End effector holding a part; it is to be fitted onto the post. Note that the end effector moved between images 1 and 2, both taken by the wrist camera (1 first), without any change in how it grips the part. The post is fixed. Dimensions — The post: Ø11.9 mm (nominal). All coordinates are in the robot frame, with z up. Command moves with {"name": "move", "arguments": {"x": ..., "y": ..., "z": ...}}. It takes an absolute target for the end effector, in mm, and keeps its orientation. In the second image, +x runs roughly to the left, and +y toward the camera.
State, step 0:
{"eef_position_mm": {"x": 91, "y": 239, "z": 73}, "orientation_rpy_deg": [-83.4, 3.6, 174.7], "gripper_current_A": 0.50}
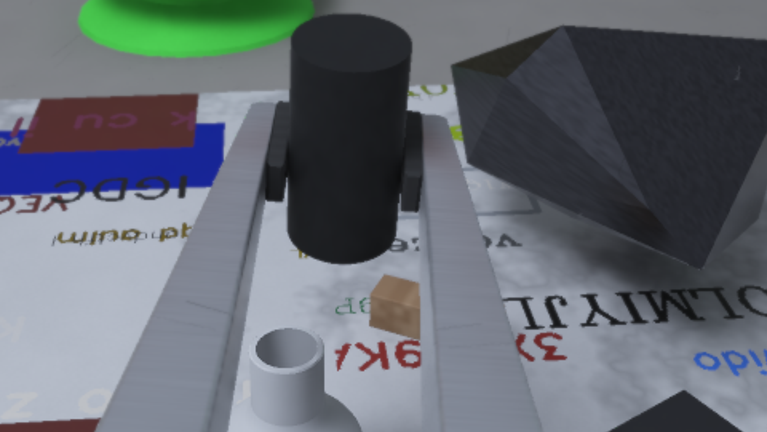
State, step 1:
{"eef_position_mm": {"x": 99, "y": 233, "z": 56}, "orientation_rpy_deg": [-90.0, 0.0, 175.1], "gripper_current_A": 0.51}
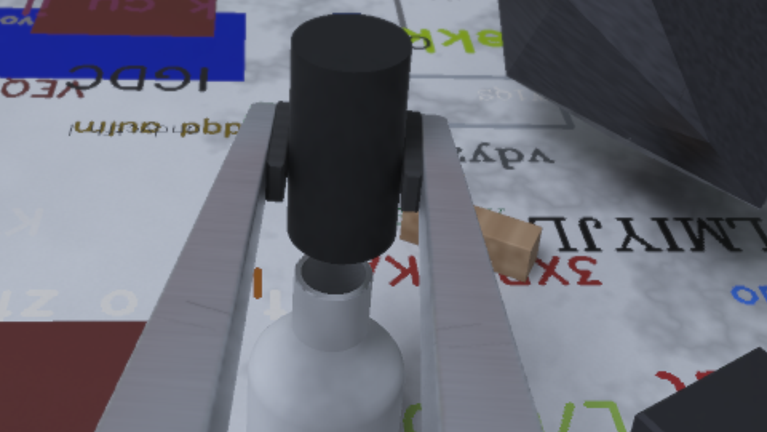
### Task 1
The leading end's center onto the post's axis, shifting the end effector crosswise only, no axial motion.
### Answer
{"name": "move", "arguments": {"x": 100, "y": 233, "z": 56}}

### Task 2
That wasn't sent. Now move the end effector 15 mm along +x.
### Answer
{"name": "move", "arguments": {"x": 114, "y": 233, "z": 56}}
